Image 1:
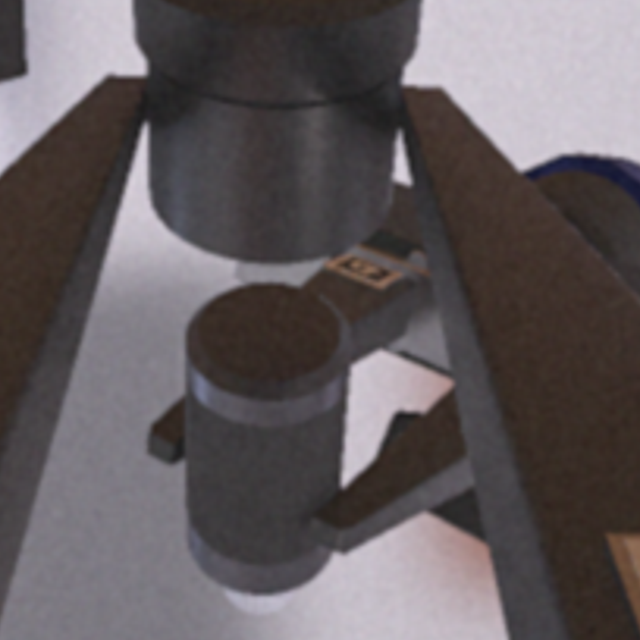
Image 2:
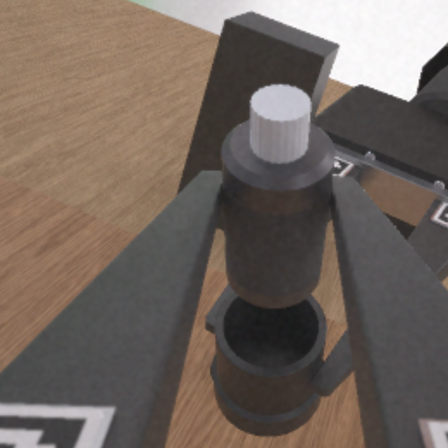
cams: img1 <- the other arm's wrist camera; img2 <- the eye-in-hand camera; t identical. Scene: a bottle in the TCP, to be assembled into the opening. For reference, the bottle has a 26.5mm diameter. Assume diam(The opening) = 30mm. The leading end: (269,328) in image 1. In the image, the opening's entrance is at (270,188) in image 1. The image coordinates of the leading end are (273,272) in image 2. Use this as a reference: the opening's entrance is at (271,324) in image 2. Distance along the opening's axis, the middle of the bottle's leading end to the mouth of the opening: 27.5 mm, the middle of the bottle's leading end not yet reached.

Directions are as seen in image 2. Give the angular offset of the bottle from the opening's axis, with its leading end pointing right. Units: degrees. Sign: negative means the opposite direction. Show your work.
Leading end at (273,272)
50 mm back along its center line: (279,136)
If it were straight, that would be at (279,136)
The difference has a component of 0.1 px right
At about 4.38 px/mm, that's 0.1 / 4.38 = 0.0 mm
Its tail end leans asin(0.0 / 50) = 0° that way
So: 0

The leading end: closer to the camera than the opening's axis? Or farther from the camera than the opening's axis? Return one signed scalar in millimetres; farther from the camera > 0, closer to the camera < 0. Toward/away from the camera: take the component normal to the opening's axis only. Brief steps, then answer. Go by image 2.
Image 2: leading end at (273,272), opening at (271,324)
Image 1: leading end at (269,328), opening at (270,188)
Let g be the gap along the axis, d the offset away from image 2's camera, and s the offset to the right in image 2
s ≈ 0.0 mm
In image 2 it looks 14.1 mm out along the axis: 0.55 g + 0.84 d = 14.1
In image 1 it looks 21.8 mm out along the axis: 0.81 g + 0.5 d + 0.29 s = 21.8
Solving: g = 27.8 mm, d = -1.4 mm
So: -1.4
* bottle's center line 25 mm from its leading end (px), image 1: (265,443)
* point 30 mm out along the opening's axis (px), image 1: (264,345)
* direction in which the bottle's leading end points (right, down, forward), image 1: [0.03, -0.88, -0.47]
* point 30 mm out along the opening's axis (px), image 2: (273,263)
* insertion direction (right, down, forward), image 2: [-0.04, 0.74, 0.67]
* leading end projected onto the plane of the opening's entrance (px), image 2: (270,327)
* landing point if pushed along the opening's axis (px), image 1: (274,184)
